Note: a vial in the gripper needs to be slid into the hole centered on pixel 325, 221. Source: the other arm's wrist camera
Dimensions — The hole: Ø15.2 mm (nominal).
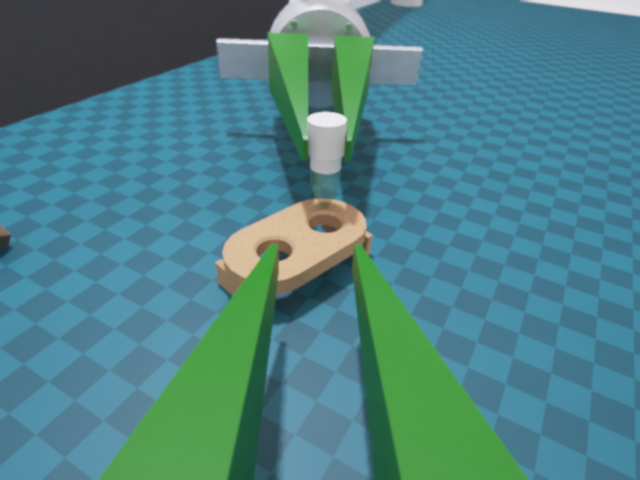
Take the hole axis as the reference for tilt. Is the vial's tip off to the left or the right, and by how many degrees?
The right, 2°

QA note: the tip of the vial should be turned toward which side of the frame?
Left

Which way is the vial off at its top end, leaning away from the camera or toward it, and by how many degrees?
Away from the camera, 2°

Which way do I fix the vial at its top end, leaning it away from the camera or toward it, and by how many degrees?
Toward the camera, 2°

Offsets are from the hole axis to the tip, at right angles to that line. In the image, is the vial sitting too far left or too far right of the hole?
Left

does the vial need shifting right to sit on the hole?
yes

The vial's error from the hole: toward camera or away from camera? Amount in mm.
Away from camera, 11.8 mm.

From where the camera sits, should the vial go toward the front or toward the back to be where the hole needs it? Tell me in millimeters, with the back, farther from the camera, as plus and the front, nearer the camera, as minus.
-11.8 mm
